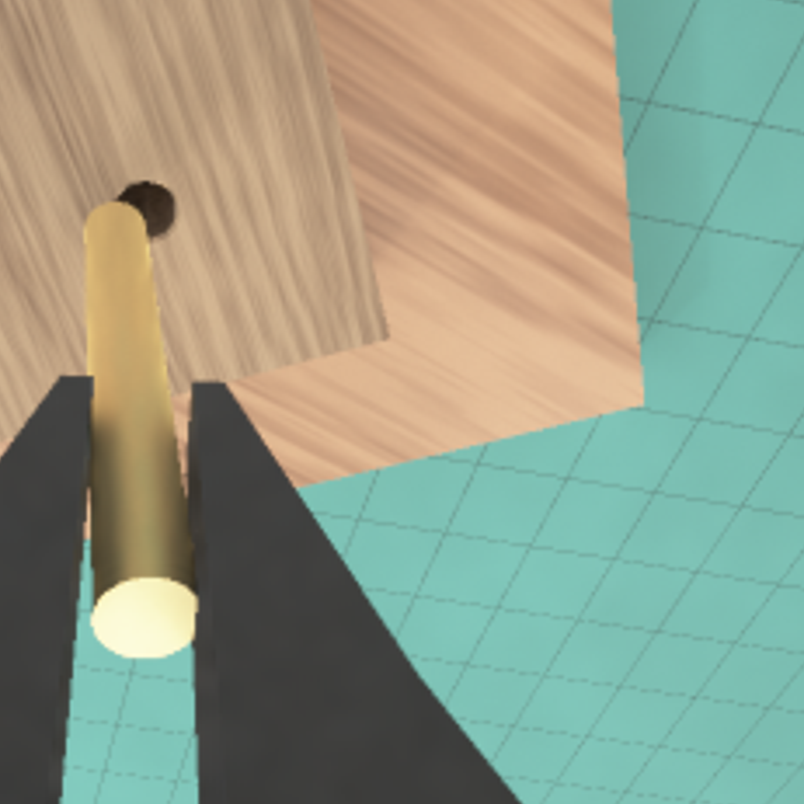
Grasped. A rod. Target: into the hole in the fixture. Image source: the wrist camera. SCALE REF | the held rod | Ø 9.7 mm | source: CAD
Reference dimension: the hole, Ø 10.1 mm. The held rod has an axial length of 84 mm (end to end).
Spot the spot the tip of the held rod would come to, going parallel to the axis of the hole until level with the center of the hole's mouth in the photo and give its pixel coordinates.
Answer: (116,211)

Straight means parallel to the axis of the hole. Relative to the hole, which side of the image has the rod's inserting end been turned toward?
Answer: Left

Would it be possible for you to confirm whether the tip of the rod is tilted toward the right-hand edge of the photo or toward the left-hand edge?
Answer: It is tilted toward the left-hand edge.

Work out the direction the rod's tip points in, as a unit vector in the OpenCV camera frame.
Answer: [-0.06, -0.52, 0.85]

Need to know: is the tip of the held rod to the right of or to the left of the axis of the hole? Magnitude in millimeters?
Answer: 4.6 mm left

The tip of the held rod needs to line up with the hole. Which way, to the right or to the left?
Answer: right

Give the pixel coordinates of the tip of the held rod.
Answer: (115,231)

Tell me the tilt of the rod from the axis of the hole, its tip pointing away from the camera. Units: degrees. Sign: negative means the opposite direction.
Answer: 3

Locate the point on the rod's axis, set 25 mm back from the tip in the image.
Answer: (121,305)

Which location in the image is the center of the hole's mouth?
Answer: (145,212)
